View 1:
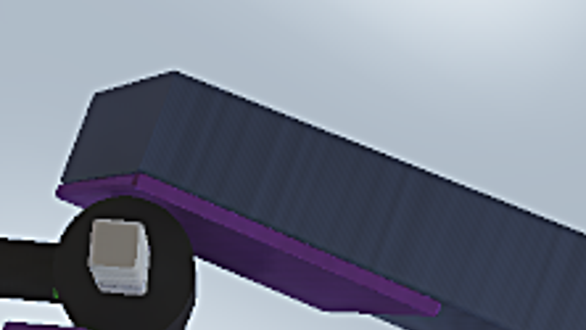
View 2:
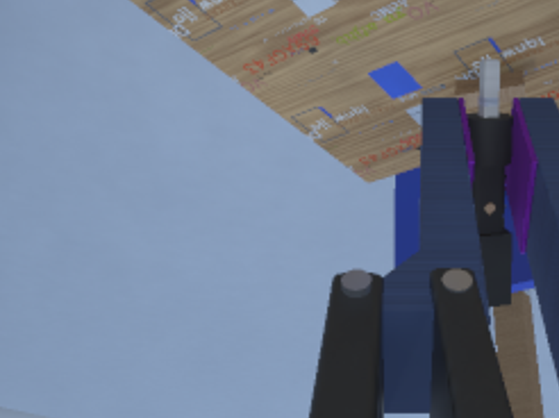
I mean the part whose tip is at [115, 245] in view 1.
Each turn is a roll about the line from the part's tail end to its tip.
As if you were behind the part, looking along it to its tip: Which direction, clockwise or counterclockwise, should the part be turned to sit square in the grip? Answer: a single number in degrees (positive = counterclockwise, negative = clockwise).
15

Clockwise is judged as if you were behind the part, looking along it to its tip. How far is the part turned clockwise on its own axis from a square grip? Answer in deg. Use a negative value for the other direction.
15

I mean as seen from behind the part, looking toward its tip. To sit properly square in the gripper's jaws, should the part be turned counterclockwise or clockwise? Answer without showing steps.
counterclockwise

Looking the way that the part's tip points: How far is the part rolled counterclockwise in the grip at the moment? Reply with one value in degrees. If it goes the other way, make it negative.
-15
